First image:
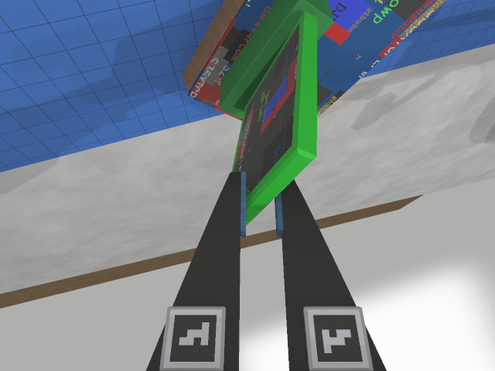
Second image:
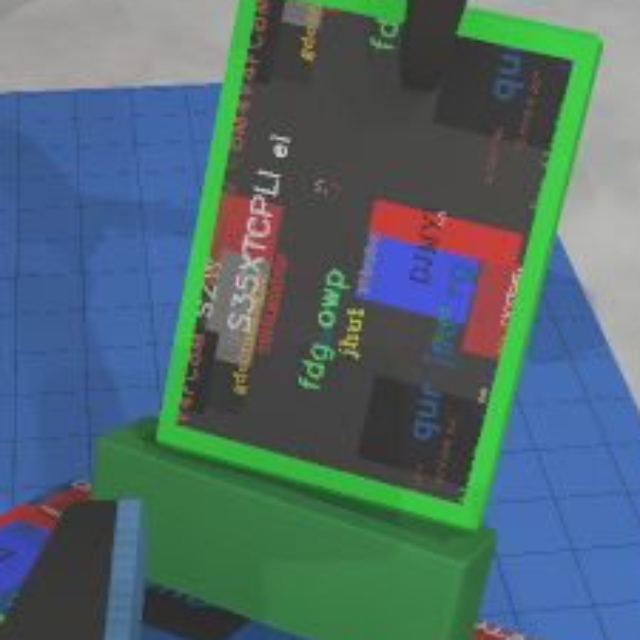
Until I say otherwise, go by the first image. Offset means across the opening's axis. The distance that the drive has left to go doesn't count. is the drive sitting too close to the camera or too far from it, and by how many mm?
too close to the camera, 2.9 mm
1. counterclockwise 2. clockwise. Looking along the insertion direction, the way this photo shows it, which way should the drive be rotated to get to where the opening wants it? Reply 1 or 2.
2
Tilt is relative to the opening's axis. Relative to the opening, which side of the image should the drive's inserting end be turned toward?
Left
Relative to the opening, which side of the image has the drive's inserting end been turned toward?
Right
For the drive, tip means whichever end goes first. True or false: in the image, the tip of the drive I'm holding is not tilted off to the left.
True
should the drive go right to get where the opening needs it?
no
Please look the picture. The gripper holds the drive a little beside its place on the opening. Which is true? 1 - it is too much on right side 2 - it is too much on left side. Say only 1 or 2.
1
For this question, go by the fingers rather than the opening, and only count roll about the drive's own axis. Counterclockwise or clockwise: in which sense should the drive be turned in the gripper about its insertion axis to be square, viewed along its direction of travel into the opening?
Counterclockwise
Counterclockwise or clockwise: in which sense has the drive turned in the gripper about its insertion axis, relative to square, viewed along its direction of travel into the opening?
Clockwise
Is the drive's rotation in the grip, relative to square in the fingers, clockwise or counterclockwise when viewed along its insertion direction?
Clockwise
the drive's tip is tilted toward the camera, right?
no
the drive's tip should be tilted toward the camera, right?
yes
